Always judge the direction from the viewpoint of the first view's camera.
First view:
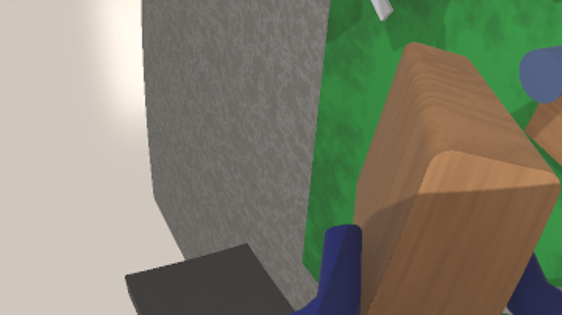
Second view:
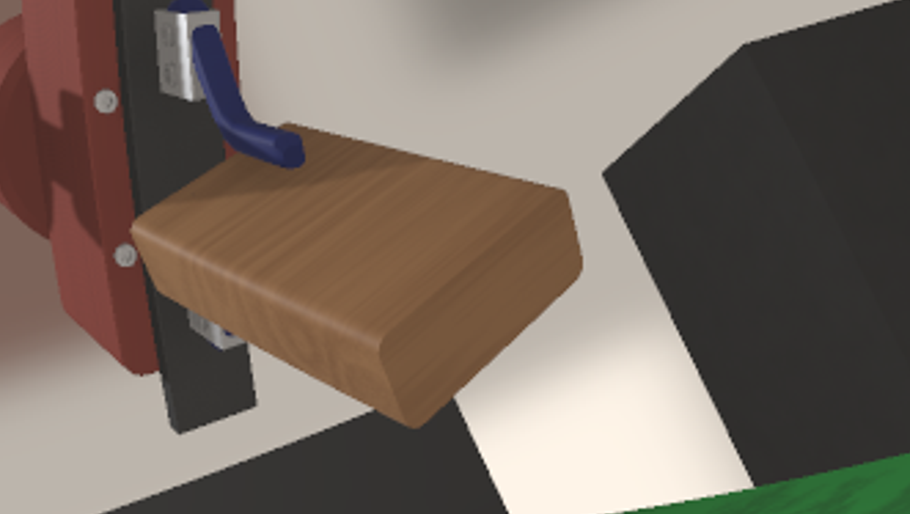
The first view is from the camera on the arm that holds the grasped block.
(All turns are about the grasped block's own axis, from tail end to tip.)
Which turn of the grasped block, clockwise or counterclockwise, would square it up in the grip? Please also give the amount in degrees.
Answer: counterclockwise, 18°
